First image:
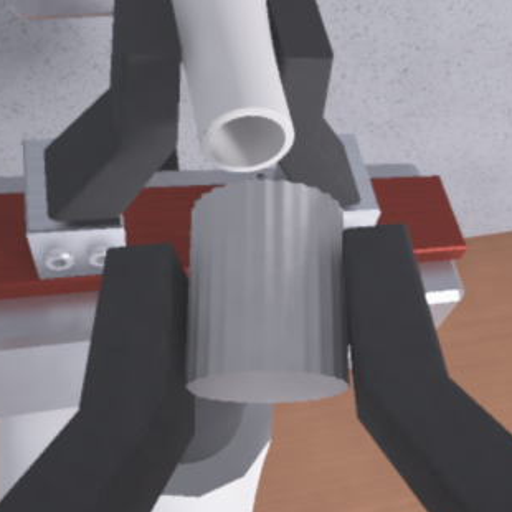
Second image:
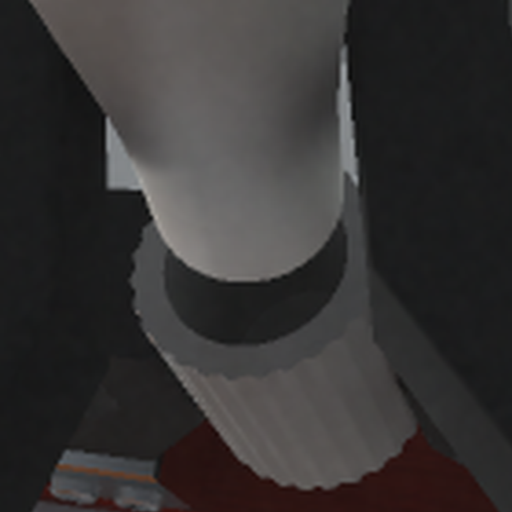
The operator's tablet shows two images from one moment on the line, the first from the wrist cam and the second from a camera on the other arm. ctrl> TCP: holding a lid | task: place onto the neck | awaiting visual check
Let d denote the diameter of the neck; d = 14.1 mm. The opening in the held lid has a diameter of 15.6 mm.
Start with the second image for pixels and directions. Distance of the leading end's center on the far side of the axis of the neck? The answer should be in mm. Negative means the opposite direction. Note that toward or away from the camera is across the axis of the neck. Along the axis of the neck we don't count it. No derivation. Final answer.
-0.1

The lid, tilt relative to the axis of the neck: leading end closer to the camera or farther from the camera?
farther

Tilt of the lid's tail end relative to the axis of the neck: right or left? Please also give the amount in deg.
right, 8°

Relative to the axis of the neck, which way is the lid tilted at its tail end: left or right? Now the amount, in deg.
right, 8°
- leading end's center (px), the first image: [268, 216]
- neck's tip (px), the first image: [247, 143]
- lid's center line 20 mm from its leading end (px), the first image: [268, 354]
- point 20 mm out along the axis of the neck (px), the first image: [273, 256]
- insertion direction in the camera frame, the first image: [-0.23, -0.88, 0.41]
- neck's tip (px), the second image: [248, 192]
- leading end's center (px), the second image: [254, 258]
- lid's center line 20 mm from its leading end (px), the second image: [311, 360]
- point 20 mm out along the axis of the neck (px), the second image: [269, 282]
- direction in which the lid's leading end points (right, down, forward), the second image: [-0.21, -0.56, -0.80]
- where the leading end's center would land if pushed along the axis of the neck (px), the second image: [239, 195]
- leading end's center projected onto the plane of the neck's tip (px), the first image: [252, 143]
